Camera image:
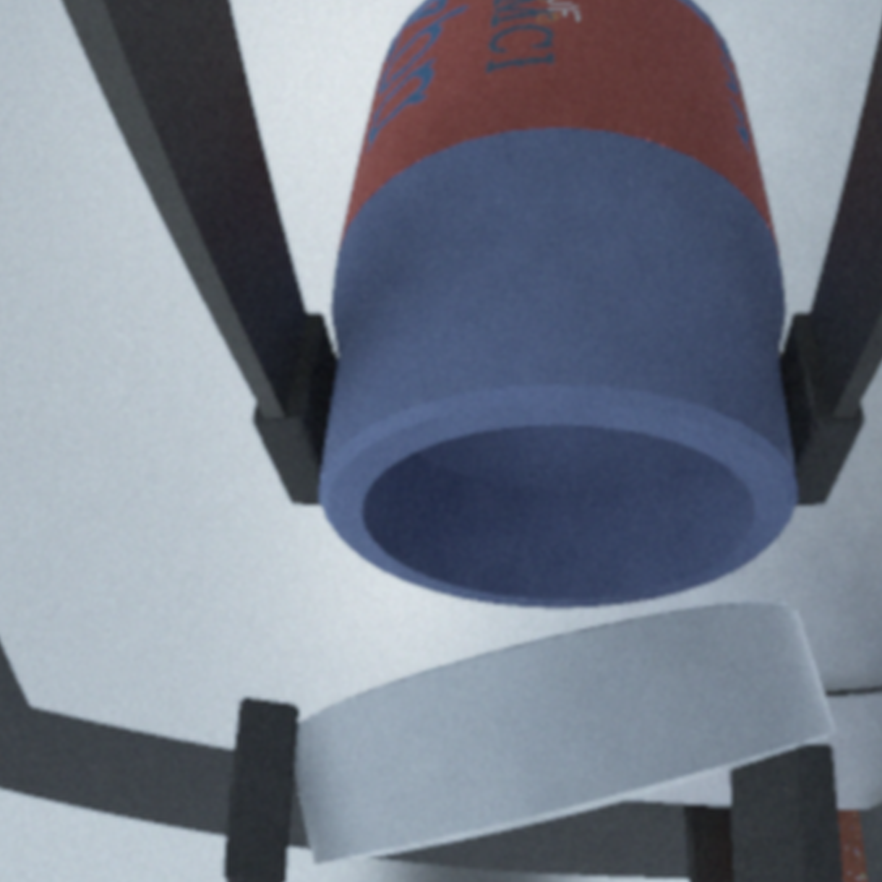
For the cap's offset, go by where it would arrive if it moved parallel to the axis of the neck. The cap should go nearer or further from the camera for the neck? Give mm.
Nearer, 8 mm.
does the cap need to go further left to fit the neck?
no
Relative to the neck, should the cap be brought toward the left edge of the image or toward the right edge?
It should be brought toward the right edge.
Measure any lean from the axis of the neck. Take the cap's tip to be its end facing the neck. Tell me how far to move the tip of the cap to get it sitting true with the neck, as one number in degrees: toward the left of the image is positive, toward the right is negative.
-14.3°
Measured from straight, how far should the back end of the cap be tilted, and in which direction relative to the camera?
6.4°, toward the camera
